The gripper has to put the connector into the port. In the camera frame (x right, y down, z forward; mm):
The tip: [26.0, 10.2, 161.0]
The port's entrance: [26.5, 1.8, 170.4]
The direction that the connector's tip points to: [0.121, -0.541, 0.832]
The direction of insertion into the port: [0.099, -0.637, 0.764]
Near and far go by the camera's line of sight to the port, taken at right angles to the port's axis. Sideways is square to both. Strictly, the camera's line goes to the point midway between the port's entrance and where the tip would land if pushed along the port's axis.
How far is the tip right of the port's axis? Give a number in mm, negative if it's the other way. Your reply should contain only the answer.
+0.7
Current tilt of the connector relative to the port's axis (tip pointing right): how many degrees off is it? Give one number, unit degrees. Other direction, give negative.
0
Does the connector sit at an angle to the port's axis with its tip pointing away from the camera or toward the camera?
away
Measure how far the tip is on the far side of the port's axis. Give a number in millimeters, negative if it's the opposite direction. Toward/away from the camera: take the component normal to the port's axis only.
+0.5
